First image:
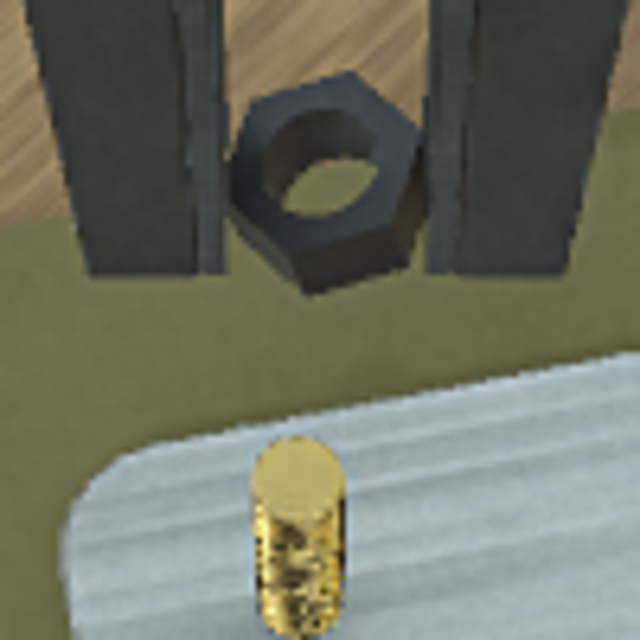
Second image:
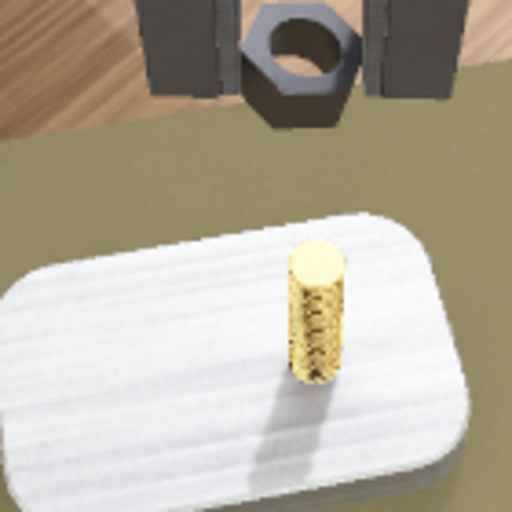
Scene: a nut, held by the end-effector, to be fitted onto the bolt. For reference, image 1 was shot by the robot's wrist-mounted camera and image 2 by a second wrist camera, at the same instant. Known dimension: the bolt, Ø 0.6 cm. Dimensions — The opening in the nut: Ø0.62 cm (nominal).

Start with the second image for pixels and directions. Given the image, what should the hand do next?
Swing the nut's upper end 11.6° to the left, pivoting on its bottom. Move the nut 2 mm to the right and 1 mm further from the camera. Then push it straight on.
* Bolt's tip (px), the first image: (298, 476)
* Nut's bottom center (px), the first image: (339, 209)
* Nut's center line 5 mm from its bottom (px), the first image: (320, 162)
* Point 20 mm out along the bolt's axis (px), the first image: (294, 325)
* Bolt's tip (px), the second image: (317, 262)
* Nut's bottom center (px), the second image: (292, 84)
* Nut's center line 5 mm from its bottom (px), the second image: (305, 47)
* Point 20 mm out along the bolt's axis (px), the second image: (320, 145)
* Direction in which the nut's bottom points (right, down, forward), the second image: [-0.20, 0.58, 0.79]
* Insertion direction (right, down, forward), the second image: [0.00, 0.59, 0.81]
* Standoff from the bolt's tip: 31 mm
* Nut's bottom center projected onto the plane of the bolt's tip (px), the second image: (292, 273)
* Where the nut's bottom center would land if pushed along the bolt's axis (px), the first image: (337, 457)
